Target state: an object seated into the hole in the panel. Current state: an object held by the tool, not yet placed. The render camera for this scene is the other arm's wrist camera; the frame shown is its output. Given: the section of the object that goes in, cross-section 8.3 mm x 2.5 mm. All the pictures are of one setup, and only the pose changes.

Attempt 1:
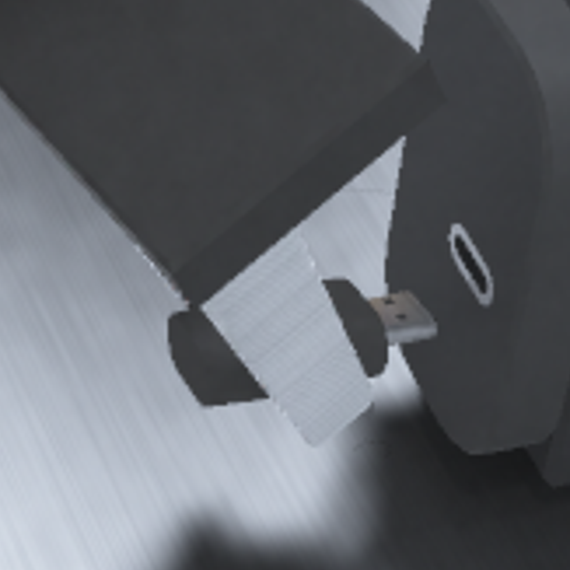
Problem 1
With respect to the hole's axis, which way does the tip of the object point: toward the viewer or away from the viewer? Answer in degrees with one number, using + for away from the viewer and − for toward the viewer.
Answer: 0.0
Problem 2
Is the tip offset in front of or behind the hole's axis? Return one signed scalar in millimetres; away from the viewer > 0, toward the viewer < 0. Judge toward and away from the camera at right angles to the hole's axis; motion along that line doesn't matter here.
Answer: 7.6
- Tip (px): x=422, y=313
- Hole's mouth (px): x=471, y=264
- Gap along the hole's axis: 3.6 mm

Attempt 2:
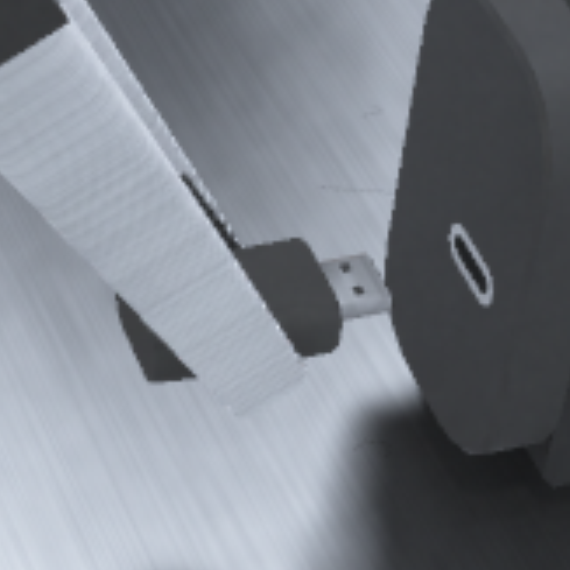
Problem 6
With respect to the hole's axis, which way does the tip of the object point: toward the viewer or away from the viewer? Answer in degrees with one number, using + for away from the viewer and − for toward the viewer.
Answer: 0.0
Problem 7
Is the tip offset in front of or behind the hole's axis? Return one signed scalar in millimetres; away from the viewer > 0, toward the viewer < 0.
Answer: 0.0
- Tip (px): x=379, y=281
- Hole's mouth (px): x=471, y=264
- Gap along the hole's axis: 10.8 mm

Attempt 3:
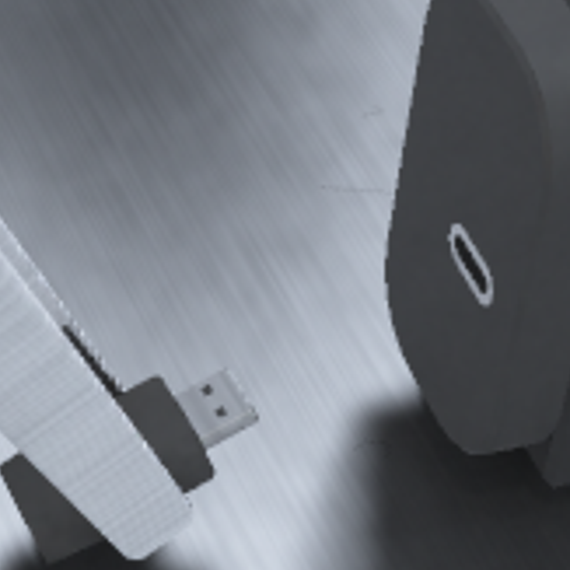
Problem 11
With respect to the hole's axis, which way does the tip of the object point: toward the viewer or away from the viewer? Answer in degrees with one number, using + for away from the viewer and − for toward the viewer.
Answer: -13.0
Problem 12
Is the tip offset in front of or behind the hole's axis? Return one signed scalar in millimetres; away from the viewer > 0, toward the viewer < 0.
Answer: 9.8
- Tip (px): x=243, y=393
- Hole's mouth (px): x=471, y=264
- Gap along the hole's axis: 25.2 mm

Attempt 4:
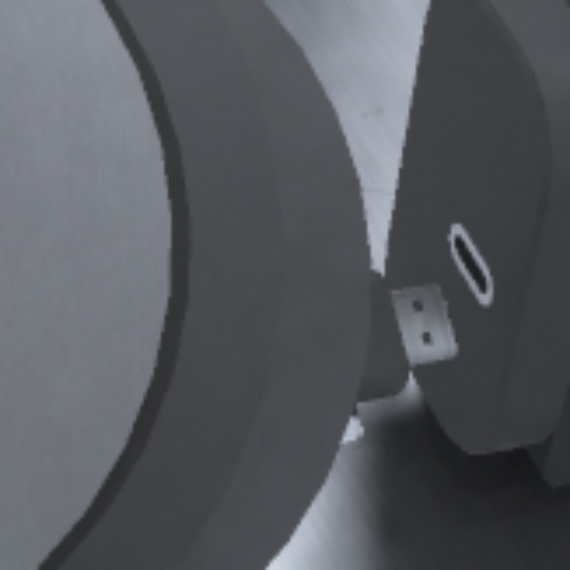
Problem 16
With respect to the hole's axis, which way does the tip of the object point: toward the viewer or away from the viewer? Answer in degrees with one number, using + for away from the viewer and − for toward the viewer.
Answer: 2.4
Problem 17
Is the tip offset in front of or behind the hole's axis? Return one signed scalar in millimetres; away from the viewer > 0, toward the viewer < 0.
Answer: -0.6
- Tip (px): x=446, y=320
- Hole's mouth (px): x=471, y=264
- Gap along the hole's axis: 4.4 mm

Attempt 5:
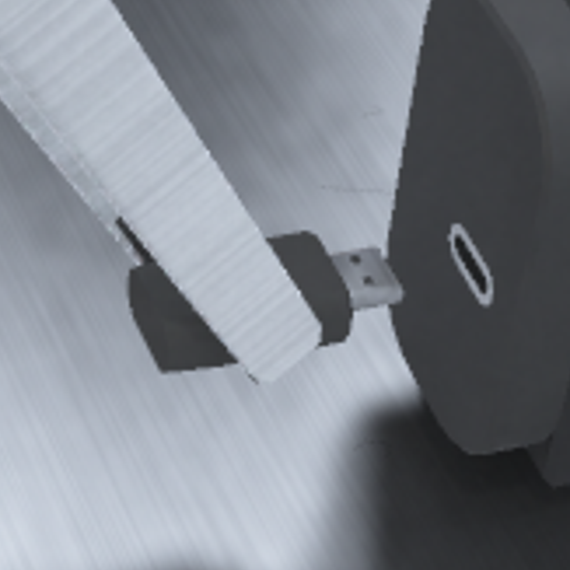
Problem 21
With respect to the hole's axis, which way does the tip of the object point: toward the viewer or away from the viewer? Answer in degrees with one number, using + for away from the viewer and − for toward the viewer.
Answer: 0.0
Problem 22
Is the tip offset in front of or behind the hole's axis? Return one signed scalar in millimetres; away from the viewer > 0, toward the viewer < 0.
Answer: 1.6
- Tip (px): x=389, y=273
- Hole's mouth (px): x=471, y=264
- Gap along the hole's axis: 8.9 mm

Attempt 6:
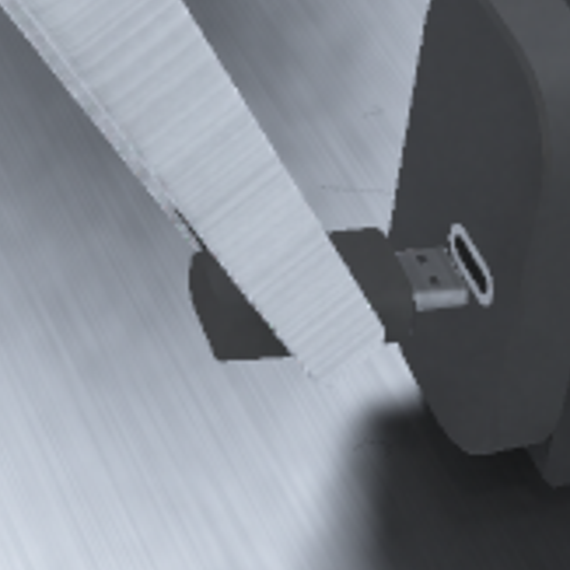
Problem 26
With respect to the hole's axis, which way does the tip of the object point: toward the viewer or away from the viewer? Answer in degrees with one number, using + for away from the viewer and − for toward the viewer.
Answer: -1.5
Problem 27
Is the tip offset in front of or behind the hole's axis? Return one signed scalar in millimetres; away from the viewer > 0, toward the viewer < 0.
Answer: -4.7
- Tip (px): x=455, y=275
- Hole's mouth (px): x=471, y=264
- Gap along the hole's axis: 4.0 mm

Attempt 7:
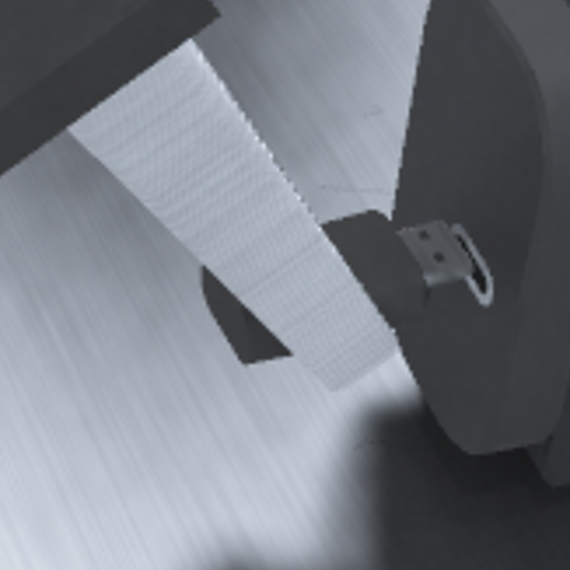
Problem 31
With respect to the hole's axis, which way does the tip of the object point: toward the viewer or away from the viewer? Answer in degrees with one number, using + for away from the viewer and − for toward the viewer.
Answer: 1.0
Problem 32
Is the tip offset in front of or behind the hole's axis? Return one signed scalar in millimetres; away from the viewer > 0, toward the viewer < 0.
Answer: 1.9
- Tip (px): x=457, y=247
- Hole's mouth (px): x=471, y=264
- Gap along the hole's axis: 0.4 mm

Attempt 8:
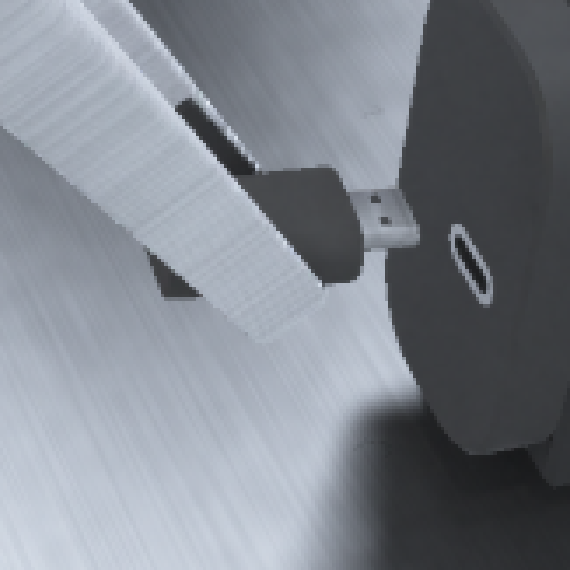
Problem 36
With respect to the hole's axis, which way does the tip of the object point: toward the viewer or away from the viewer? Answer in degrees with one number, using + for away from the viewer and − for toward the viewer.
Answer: -3.6
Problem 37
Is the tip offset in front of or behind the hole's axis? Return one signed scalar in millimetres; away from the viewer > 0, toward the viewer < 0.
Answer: -5.9
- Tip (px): x=408, y=215
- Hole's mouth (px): x=471, y=264
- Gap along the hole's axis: 8.4 mm
